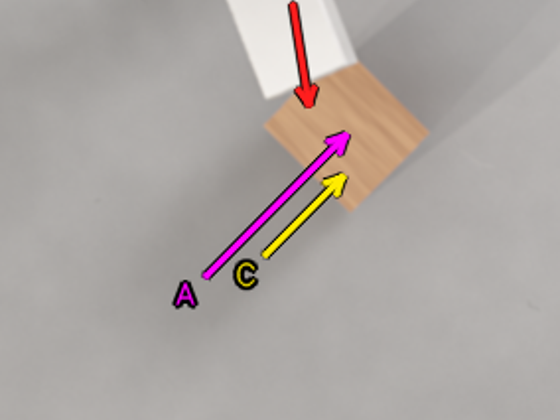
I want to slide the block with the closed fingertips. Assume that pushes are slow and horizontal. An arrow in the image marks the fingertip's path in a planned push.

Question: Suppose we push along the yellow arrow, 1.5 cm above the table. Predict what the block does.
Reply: It slides, and turns counterclockwise by about 5° (seen from above).
